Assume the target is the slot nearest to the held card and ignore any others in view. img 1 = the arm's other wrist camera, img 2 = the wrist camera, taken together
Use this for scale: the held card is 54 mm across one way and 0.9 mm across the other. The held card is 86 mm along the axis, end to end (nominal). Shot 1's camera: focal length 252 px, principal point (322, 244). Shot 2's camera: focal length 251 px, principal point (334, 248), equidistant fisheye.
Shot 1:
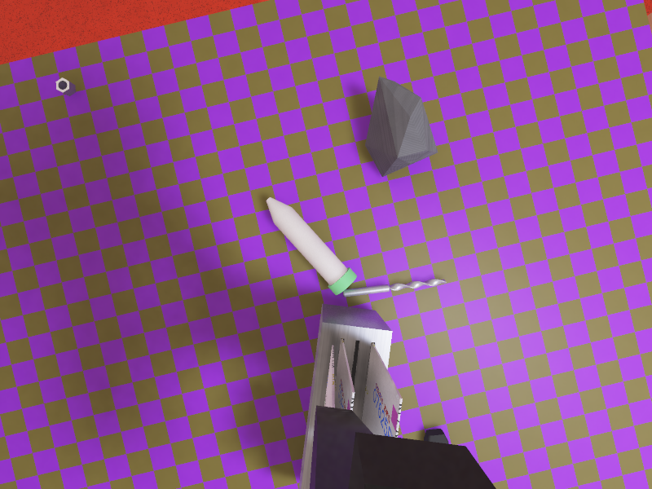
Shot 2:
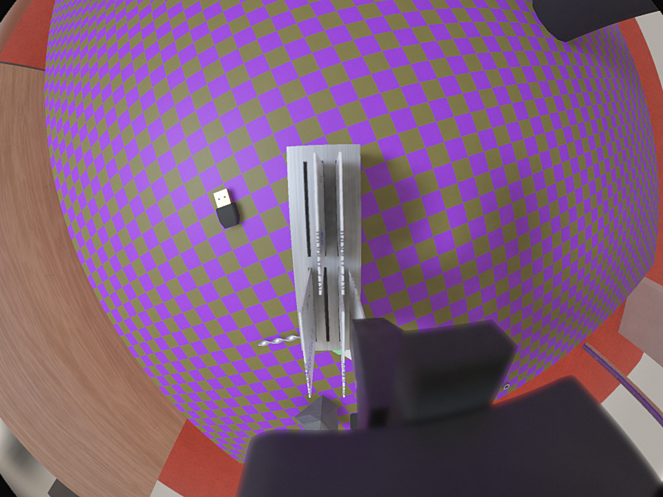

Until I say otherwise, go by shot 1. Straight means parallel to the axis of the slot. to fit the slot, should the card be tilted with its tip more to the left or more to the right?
left
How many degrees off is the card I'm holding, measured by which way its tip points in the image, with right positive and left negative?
2.2°
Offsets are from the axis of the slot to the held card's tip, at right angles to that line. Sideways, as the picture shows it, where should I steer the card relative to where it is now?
Further right
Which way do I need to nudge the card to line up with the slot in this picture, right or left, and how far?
Right, 14.4 mm
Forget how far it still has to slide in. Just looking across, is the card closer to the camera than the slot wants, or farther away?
closer
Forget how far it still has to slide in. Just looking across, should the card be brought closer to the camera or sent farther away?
farther away
